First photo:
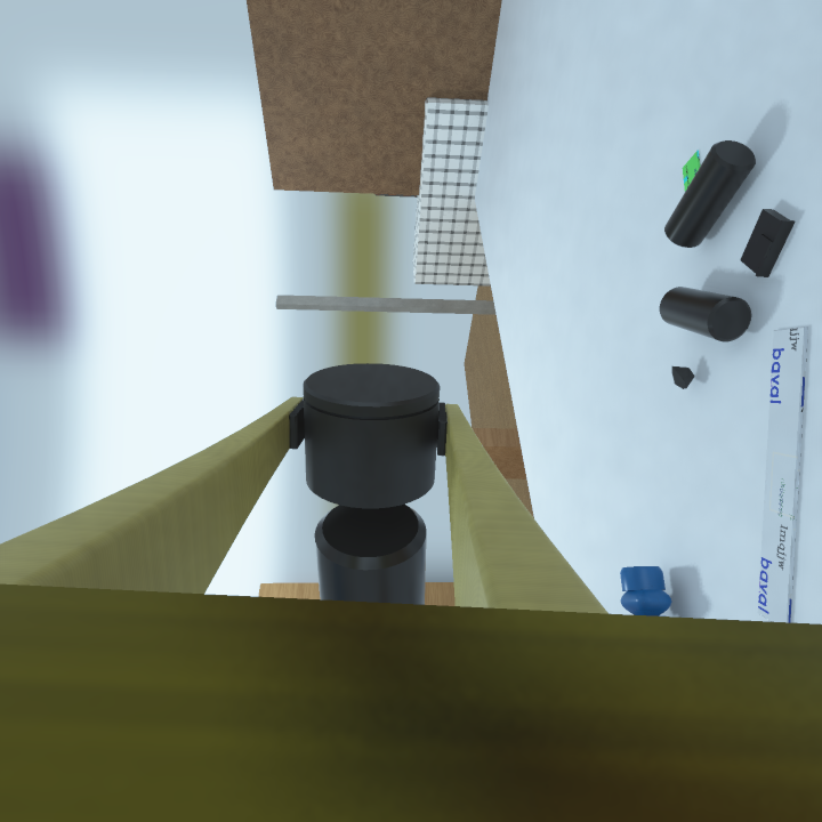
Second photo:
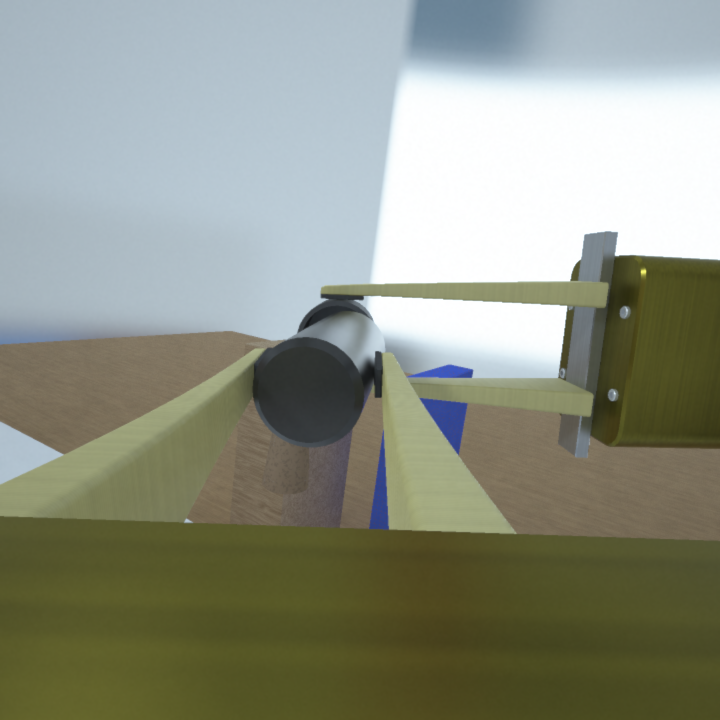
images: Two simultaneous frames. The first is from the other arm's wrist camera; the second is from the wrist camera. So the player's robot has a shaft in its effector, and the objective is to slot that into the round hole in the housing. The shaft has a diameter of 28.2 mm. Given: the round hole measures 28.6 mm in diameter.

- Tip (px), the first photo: (370, 524)
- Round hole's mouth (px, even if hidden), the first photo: (370, 475)
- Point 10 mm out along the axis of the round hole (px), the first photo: (370, 510)
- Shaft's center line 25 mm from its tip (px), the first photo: (372, 598)
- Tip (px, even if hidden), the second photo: (348, 347)
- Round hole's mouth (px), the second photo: (336, 341)
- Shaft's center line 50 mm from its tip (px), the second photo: (321, 378)
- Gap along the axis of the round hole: 11.0 mm
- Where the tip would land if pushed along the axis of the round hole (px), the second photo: (349, 343)
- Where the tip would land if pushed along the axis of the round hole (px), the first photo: (371, 485)
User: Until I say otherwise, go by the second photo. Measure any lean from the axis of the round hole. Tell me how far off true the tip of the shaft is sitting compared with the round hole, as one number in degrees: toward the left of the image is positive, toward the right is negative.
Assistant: -7°
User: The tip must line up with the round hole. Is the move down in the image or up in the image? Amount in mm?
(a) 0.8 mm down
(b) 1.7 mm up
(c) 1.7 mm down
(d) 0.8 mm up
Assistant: d
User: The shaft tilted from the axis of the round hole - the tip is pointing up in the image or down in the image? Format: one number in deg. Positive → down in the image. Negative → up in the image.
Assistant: -1
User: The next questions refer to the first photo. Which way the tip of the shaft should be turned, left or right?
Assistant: It should be turned to the right.
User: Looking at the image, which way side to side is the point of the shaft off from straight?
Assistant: Left
